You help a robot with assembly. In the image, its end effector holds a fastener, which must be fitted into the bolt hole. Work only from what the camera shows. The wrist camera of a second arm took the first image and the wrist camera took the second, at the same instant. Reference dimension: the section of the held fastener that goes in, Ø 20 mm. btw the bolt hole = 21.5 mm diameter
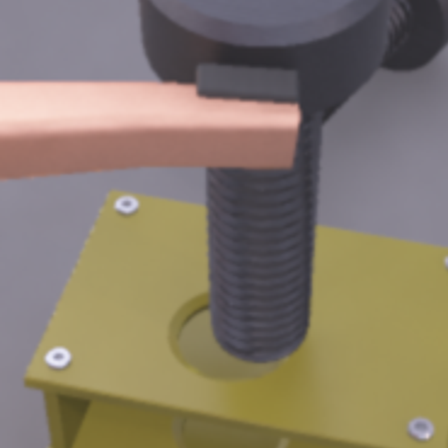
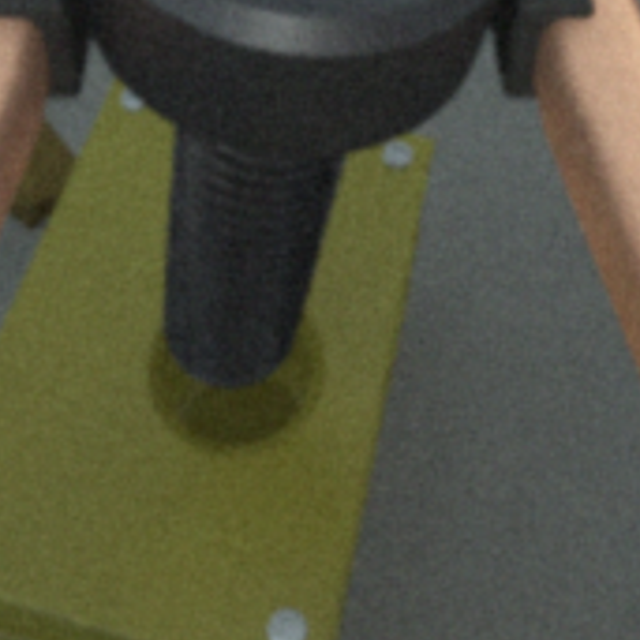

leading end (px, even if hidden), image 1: [260, 325]
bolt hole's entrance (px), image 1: [231, 333]
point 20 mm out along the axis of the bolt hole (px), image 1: [231, 260]
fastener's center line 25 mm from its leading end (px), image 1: [261, 243]
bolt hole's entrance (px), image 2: [236, 365]
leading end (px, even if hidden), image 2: [229, 324]
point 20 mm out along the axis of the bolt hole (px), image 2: [231, 302]
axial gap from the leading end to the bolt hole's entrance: 1.2 mm
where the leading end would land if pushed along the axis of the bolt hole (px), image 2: [230, 328]
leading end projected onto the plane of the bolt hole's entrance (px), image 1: [259, 329]

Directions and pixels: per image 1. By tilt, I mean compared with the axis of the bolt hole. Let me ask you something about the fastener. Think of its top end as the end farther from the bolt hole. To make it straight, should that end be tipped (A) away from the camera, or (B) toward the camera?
A

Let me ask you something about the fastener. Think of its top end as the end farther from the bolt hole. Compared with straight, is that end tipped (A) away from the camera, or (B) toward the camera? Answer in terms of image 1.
B

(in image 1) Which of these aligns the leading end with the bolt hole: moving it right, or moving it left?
left

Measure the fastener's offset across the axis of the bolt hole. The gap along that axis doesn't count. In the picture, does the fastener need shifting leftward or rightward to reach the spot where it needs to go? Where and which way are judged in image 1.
It needs shifting leftward.

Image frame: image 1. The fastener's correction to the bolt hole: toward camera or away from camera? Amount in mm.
Toward camera, 1.3 mm.

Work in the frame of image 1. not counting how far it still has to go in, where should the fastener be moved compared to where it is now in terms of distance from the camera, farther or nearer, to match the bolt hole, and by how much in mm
nearer, 1.3 mm

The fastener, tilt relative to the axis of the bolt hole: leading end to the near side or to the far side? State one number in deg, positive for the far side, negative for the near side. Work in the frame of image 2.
1
